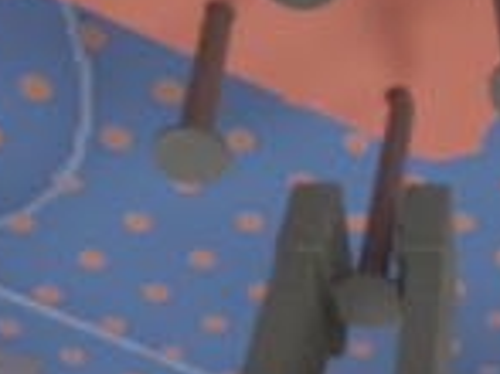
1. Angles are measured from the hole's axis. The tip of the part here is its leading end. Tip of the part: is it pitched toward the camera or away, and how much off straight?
Away, 5°

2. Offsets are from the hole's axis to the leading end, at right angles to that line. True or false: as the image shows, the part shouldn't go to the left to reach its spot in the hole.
False

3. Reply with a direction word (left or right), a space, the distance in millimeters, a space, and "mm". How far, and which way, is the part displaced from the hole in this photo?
right 1.7 mm

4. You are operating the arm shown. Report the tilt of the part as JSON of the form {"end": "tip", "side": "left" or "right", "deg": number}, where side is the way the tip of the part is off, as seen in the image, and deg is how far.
{"end": "tip", "side": "right", "deg": 7}

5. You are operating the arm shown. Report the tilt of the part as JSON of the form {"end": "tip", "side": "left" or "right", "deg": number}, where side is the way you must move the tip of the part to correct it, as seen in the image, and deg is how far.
{"end": "tip", "side": "left", "deg": 7}

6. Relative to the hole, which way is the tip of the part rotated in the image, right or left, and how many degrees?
Right, 7 degrees

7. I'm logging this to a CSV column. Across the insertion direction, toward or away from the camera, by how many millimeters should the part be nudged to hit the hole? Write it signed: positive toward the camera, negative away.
-2.4

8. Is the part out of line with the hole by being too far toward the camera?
Yes
